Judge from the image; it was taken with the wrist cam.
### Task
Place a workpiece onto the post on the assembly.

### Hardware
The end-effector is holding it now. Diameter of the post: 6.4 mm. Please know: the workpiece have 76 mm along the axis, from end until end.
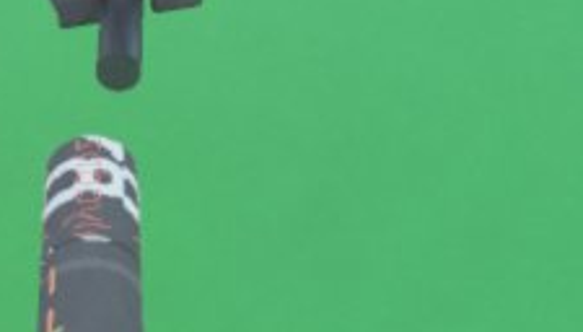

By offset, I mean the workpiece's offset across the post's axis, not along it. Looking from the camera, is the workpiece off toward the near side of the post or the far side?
Near side

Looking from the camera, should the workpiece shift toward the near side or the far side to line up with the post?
Far side

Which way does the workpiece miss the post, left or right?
left

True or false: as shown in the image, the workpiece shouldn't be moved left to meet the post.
True

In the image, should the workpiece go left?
No

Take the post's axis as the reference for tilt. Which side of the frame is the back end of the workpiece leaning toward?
Right
